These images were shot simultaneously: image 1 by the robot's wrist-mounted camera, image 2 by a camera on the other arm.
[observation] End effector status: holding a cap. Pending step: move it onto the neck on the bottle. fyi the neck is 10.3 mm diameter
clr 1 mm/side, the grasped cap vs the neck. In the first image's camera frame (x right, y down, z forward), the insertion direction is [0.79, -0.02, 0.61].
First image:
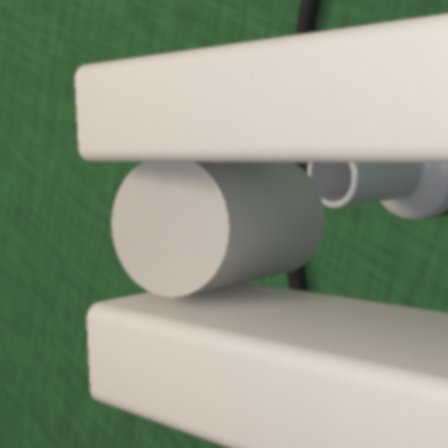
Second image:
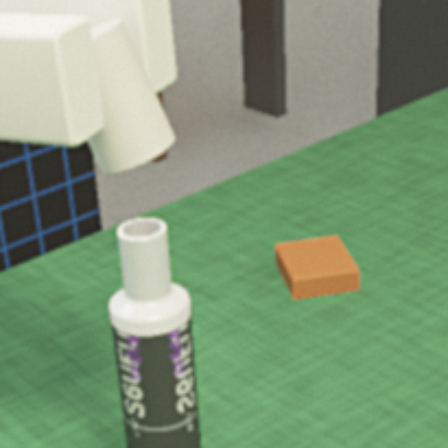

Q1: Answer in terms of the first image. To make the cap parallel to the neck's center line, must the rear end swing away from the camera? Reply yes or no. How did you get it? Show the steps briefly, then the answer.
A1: Leading end at (271, 215)
20 mm back along its center line: (195, 222)
If it were straight, that would be at (155, 232)
The difference has a component of 32.8 px toward the camera
At about 4.72 px/mm, that's 32.8 / 4.72 = 6.9 mm
Its rear end leans asin(6.9 / 20) = 20° that way, so its leading end points away from the camera
So: Yes
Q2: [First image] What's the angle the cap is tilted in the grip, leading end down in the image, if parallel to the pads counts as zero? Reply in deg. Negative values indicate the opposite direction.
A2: 4
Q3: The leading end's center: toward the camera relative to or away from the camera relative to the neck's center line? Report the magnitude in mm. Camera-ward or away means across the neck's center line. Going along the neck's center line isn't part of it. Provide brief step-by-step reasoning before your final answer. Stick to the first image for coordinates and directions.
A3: The first image: leading end at (271, 215), neck at (330, 174)
The second image: leading end at (139, 155), neck at (141, 228)
Let g be the gap along the axis, d the offset away from the first image's camera, and s the offset downward in the first image
s ≈ 4.8 mm
In the first image it looks 8.9 mm out along the axis: 0.7 g + 0.72 d - 0.02 s = 8.9
In the second image it looks 15.0 mm out along the axis: 0.9 g - 0.19 d + 0.38 s = 15.0
Solving: g = 14.3 mm, d = -1.4 mm
So: 1.4 mm toward
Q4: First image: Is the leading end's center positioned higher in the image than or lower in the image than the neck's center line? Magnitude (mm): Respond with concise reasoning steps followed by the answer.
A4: Leading end at (271, 215), neck at (330, 174)
Gap along the axis ≈ 14.3 mm
Pushed straight on, it lands at (341, 205)
Its miss has a component of 32.1 px down in the image
Scale that way ≈ 6.66 px/mm
Offset = 32.1 / 6.66 = 4.8 mm
So: 4.8 mm lower
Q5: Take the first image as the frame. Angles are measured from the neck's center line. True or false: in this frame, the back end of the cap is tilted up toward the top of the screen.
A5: True
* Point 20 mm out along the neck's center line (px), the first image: (230, 185)
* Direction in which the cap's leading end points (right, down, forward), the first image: [0.53, 0.07, 0.84]
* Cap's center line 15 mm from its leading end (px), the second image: (108, 89)
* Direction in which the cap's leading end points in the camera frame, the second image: [0.43, 0.81, 0.39]
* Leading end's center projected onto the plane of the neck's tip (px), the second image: (145, 218)
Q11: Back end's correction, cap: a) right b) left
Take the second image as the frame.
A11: a
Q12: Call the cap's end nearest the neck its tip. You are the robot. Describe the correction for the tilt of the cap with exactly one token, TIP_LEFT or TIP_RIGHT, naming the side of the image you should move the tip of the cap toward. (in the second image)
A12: TIP_LEFT
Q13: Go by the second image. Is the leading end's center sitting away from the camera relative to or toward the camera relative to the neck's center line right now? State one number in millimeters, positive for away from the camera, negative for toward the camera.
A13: 4.9
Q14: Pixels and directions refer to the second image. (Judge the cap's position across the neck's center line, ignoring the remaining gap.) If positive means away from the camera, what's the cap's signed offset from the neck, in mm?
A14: +4.9 mm
